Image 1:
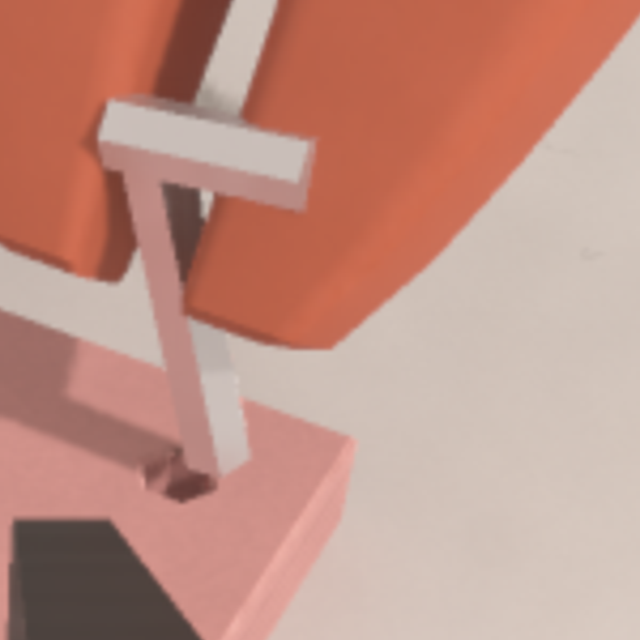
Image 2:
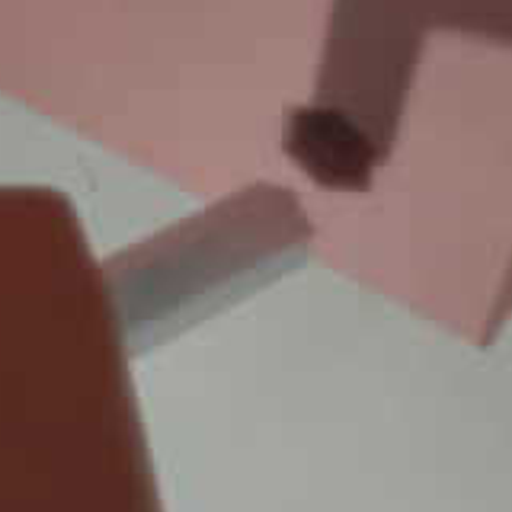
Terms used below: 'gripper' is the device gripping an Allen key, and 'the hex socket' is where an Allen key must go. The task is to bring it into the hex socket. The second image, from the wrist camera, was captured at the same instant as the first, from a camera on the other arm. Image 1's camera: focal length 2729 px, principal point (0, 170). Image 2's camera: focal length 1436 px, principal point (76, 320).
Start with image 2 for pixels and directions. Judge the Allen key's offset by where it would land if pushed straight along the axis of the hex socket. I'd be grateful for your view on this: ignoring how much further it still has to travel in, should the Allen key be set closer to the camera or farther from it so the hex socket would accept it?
closer
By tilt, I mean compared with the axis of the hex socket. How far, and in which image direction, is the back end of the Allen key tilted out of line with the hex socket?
19° to the left
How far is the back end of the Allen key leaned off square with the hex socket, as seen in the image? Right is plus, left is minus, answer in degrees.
-19°
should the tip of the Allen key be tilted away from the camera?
no
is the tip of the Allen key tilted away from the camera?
yes
